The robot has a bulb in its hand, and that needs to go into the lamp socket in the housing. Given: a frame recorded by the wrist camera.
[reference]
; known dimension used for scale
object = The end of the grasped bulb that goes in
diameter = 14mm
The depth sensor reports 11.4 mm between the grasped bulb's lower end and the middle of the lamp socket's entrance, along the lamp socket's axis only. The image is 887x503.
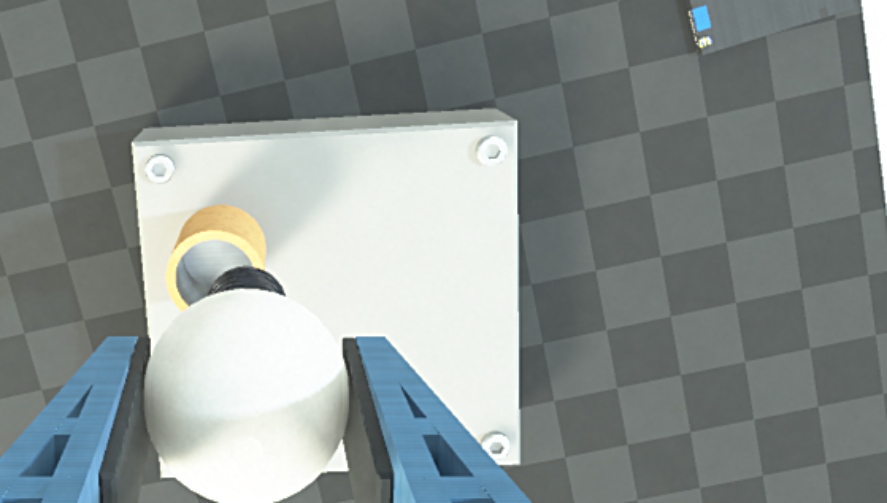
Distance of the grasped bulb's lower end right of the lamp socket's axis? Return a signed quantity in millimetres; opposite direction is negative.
6.1

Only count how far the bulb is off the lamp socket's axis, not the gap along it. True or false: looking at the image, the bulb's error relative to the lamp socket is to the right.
True

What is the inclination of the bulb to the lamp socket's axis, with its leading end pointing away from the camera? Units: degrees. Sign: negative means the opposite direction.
-1.2

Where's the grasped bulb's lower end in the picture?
[246, 302]

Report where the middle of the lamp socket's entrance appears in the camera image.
[215, 278]

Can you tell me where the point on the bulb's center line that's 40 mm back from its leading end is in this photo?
[246, 431]

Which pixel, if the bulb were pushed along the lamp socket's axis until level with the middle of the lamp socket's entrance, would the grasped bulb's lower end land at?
[248, 279]

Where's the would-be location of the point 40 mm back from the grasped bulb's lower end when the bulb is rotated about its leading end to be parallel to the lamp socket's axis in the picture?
[235, 423]
